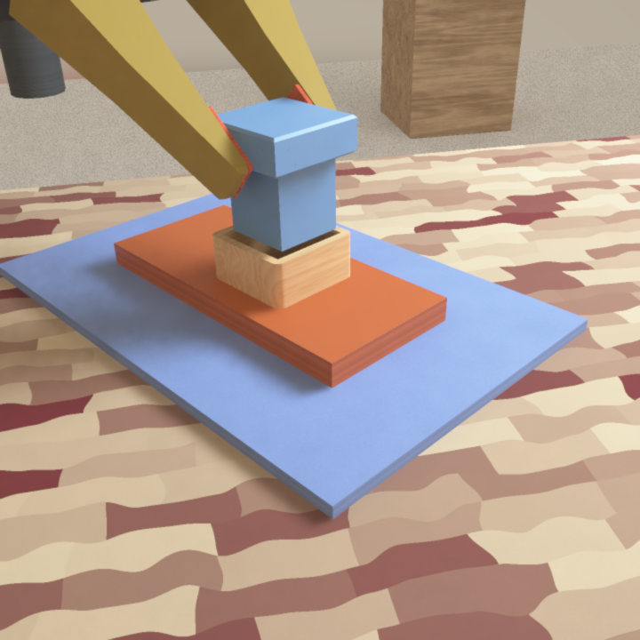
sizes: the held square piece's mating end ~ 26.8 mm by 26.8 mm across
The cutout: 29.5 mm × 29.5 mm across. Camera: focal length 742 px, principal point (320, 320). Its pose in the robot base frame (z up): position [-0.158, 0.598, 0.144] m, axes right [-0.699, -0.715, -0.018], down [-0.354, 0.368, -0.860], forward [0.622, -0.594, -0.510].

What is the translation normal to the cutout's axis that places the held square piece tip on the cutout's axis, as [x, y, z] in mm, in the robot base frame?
[0.7, 1.1, 0.0]
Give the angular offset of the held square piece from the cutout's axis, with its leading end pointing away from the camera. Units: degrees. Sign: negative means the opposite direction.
0
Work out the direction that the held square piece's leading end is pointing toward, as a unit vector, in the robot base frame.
[0.00, 0.00, -1.00]
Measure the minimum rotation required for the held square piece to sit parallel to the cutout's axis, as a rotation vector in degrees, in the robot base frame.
[0, 0, 0]
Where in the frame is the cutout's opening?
(281, 233)
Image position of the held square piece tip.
(284, 229)
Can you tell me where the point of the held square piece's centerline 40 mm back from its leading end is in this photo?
(279, 121)
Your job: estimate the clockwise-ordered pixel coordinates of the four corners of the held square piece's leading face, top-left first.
(233, 230), (287, 209), (336, 228), (281, 251)
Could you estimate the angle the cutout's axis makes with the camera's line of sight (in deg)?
66 degrees
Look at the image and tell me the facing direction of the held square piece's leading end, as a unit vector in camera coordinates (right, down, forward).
[0.02, 0.86, 0.51]
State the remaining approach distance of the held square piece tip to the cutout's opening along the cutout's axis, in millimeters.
1.5 mm
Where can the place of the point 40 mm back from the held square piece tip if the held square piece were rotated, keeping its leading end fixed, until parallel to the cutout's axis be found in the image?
(279, 121)
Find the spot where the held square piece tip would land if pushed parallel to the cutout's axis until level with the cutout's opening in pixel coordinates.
(284, 233)
